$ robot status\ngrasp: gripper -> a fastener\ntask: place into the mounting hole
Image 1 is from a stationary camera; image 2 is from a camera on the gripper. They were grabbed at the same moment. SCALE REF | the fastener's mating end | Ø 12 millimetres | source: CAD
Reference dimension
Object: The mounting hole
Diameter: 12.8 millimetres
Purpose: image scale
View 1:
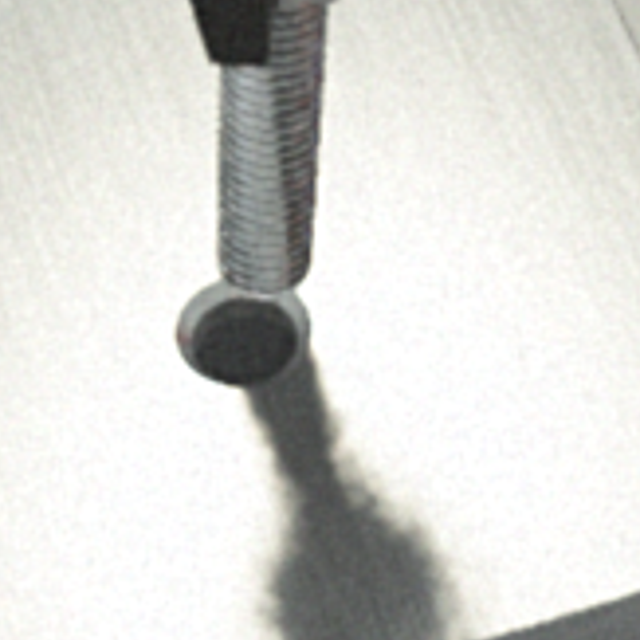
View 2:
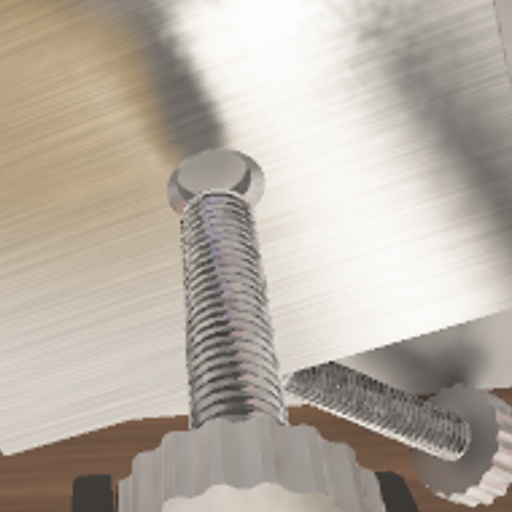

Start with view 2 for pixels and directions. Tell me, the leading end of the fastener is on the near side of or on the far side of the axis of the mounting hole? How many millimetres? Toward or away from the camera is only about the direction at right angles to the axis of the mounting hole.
Near side, 3.4 mm
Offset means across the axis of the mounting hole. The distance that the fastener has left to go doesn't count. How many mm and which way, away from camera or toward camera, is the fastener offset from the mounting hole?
3.4 mm toward the camera.
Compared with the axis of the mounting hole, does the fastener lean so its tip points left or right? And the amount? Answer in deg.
Right, 4 deg
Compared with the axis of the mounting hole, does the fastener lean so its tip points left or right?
Right
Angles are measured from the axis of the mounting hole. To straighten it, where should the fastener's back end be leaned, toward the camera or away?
It should be leaned away from the camera.
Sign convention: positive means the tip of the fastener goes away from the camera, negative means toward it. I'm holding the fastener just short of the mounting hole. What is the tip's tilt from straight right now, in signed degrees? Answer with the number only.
6
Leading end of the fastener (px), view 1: [263, 263]
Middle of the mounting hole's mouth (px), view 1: [243, 330]
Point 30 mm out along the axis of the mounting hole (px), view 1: [222, 175]
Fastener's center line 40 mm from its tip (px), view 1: [274, 19]
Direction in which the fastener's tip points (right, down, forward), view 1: [-0.06, 0.67, 0.74]
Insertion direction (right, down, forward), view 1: [0.04, 0.60, 0.80]
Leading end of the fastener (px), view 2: [217, 217]
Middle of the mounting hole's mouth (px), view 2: [215, 188]
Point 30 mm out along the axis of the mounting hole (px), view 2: [246, 317]
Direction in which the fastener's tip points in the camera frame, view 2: [0.09, -0.50, 0.86]
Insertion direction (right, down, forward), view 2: [-0.01, -0.58, 0.82]
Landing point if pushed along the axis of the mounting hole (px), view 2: [207, 174]
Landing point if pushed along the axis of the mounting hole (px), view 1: [270, 320]
